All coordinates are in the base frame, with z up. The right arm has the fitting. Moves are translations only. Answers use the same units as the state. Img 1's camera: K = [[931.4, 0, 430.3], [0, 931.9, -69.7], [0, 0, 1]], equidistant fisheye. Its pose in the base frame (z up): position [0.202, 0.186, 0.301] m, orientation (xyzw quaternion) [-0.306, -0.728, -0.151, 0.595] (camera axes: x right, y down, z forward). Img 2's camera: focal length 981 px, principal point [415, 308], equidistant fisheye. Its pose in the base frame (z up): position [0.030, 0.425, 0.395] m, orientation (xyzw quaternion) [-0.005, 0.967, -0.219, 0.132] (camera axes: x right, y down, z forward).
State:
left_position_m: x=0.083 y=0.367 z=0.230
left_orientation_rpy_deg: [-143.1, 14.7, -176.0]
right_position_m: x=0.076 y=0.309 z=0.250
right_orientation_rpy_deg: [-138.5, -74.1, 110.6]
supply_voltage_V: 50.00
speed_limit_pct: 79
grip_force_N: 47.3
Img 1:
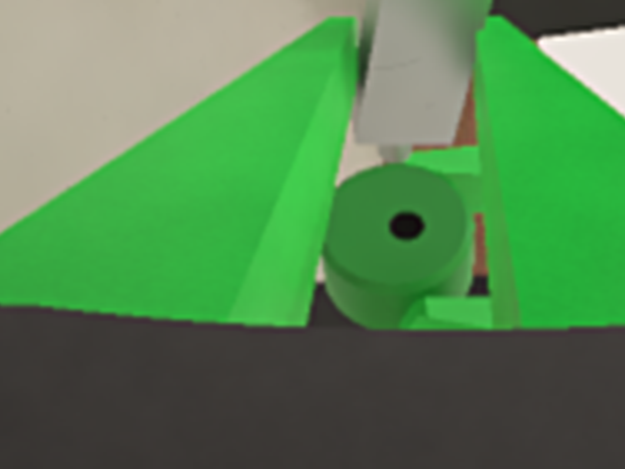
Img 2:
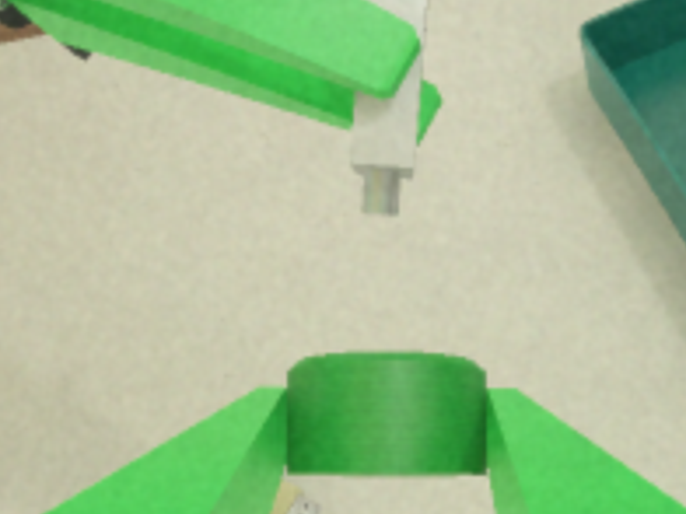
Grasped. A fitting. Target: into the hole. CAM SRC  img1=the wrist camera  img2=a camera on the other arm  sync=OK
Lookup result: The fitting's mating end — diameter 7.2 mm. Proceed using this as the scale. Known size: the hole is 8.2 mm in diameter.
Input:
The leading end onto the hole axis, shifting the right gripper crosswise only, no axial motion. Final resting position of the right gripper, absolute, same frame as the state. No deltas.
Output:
x=0.075 y=0.309 z=0.252
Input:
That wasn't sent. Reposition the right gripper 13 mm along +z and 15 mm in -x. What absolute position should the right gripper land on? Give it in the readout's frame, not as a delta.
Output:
x=0.061 y=0.309 z=0.263
